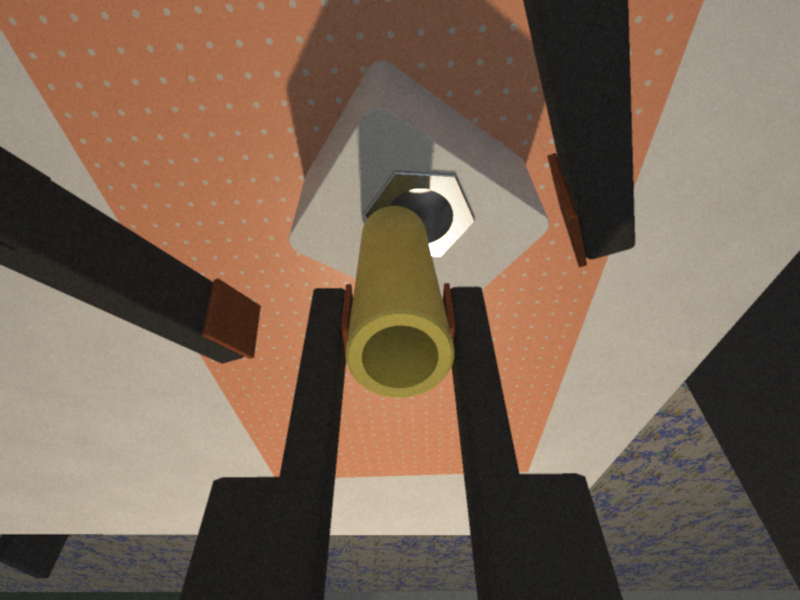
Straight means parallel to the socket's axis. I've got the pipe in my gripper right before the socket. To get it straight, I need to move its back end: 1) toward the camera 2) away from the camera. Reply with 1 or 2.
2
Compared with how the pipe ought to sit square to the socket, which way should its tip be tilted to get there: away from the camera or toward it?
Toward it
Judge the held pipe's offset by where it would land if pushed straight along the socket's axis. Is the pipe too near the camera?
No
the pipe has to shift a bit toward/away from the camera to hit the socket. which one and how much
toward, 5.3 mm
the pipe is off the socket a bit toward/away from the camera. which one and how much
away, 5.3 mm
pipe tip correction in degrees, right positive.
2
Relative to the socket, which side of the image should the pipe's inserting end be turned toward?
Right
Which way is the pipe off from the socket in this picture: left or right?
left
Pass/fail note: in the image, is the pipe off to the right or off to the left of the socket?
Off to the left
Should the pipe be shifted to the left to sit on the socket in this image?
No
